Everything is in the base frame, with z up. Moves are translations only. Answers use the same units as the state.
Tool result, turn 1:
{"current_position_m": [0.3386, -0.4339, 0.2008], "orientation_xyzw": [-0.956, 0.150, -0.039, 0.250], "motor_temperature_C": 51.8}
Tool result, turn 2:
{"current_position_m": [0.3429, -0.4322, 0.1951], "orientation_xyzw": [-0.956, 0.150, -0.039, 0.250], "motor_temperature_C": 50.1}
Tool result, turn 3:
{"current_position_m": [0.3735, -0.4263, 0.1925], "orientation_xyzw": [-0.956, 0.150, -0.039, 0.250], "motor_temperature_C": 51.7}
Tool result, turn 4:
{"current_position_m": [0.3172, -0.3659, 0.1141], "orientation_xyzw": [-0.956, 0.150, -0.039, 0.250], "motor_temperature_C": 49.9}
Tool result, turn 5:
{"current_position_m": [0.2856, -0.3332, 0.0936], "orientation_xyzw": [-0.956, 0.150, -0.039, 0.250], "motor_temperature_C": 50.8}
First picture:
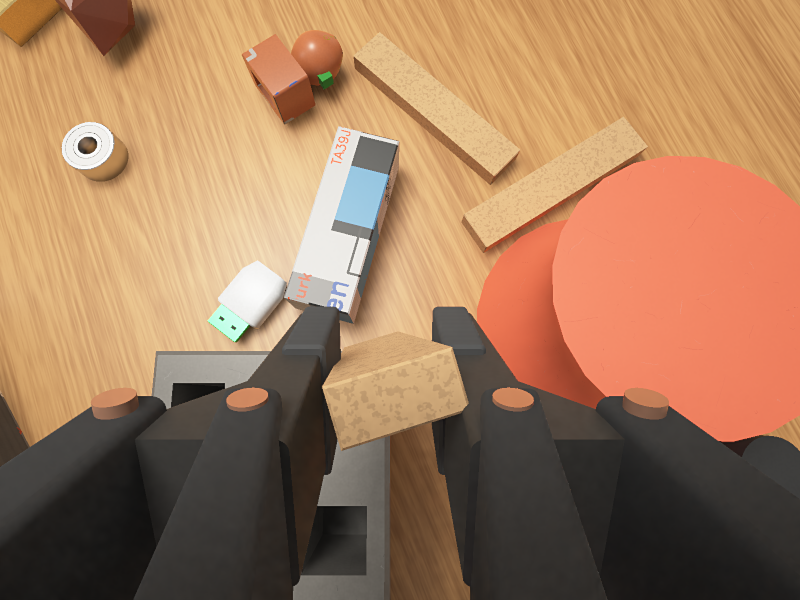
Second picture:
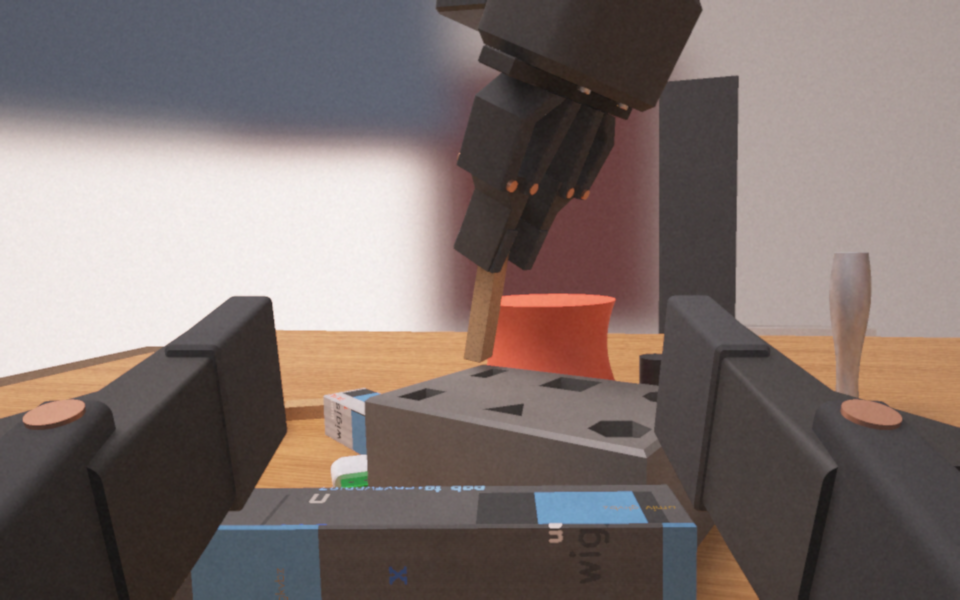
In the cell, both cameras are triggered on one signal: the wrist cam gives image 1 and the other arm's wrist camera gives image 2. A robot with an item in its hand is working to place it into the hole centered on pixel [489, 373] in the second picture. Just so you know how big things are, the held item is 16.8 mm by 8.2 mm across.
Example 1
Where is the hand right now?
[0.2856, -0.3332, 0.0936]
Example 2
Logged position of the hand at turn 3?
[0.3735, -0.4263, 0.1925]
